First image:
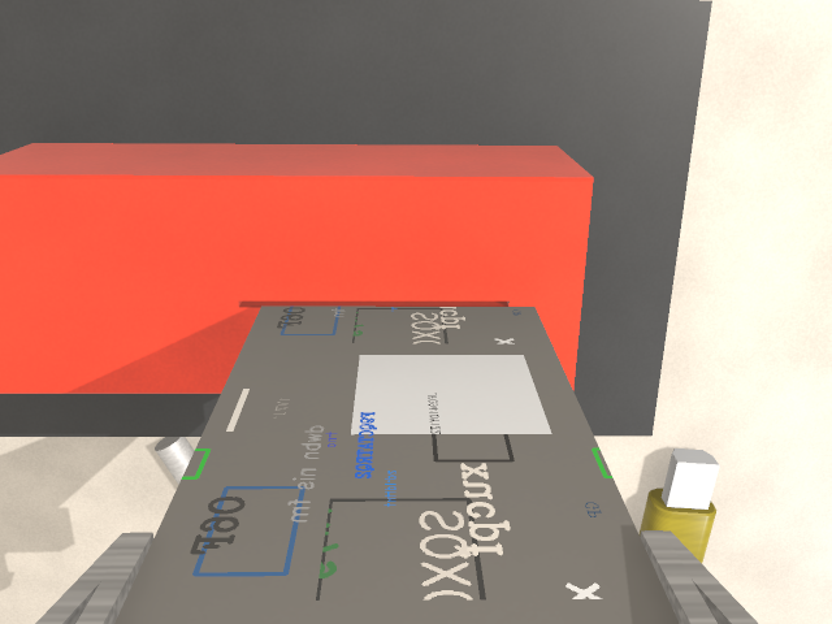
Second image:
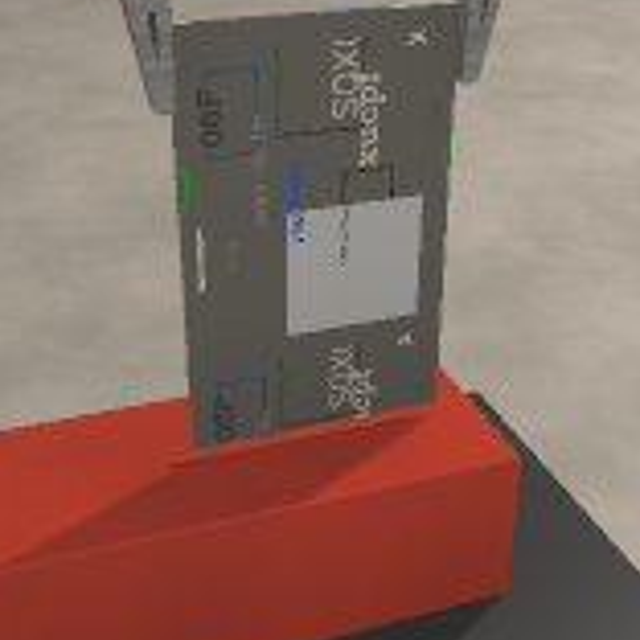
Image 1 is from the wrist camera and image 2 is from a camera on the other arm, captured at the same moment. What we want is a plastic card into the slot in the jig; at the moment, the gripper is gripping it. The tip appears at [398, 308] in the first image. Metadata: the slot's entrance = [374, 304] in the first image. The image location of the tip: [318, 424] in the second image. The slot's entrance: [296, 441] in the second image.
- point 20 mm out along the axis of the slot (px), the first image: [370, 344]
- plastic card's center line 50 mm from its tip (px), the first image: [398, 440]
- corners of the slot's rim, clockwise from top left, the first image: [243, 300], [504, 301], [504, 307], [243, 307]
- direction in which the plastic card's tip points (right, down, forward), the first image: [-0.02, -0.36, 0.93]
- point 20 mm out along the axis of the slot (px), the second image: [295, 359]
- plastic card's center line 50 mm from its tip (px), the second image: [318, 203]
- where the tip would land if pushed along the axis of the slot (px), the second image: [318, 436]
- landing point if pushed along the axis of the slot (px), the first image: [398, 302]

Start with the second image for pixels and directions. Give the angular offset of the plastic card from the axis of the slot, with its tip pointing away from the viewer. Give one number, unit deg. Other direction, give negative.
0

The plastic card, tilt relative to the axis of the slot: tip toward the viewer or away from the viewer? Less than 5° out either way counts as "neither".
neither

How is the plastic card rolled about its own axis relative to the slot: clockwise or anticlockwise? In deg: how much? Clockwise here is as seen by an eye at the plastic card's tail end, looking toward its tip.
0°

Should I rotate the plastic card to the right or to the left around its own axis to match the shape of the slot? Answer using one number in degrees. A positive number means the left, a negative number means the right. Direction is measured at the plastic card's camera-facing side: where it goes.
0

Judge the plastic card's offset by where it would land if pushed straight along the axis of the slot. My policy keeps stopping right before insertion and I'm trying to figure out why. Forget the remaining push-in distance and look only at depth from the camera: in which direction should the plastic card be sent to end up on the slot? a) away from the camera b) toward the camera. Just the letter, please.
b

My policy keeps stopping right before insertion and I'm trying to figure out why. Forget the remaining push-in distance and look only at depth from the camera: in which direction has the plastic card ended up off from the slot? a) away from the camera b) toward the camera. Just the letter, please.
a
